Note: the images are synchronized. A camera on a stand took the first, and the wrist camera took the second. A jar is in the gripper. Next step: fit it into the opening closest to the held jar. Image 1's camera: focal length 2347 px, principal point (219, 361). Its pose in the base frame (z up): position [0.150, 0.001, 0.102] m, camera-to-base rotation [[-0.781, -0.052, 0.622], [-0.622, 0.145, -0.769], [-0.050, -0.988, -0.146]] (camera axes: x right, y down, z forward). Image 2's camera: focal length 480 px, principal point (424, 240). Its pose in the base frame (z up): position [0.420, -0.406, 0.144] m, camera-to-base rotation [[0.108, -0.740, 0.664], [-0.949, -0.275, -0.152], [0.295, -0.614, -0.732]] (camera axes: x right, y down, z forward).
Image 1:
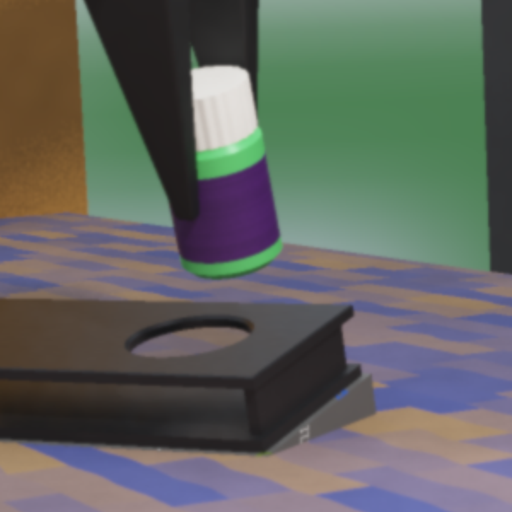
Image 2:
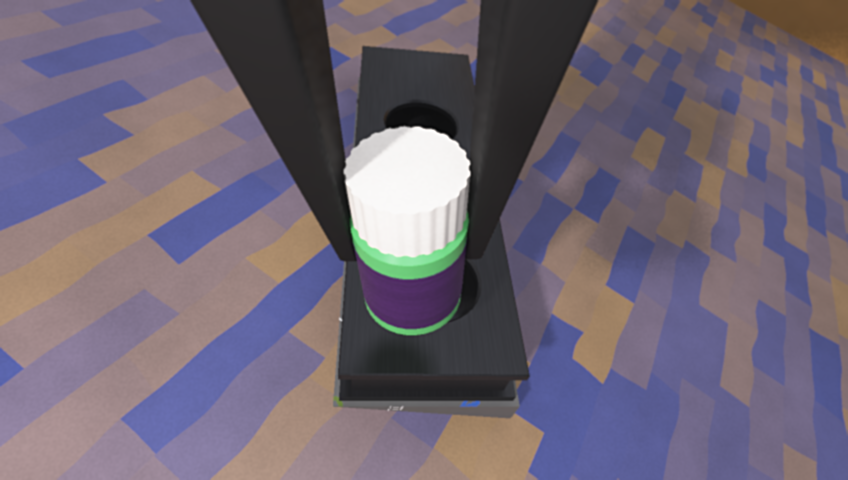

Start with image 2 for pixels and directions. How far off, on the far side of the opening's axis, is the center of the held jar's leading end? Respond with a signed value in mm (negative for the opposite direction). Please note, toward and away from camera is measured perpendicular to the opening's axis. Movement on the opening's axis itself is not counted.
-21.6

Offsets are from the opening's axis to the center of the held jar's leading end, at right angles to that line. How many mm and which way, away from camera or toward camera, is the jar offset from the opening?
21.6 mm toward the camera.

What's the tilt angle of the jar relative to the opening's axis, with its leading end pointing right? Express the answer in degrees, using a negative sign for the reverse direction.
7

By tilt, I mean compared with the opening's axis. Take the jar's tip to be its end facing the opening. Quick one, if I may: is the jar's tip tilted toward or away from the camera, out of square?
Away

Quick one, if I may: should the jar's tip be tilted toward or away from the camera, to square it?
Toward
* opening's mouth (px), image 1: (189, 335)
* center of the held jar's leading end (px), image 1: (233, 261)
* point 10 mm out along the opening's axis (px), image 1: (183, 296)
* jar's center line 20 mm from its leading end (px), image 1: (217, 182)
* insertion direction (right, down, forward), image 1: [0.14, 0.94, 0.30]
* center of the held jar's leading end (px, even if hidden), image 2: (412, 295)
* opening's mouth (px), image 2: (431, 279)
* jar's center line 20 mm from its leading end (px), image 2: (410, 247)
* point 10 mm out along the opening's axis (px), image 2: (435, 260)
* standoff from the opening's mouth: 21.6 mm
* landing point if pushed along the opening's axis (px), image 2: (405, 336)
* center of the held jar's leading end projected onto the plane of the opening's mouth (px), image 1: (245, 349)

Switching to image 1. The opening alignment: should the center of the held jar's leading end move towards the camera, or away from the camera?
away

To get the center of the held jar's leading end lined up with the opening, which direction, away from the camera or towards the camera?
away

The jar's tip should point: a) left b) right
a
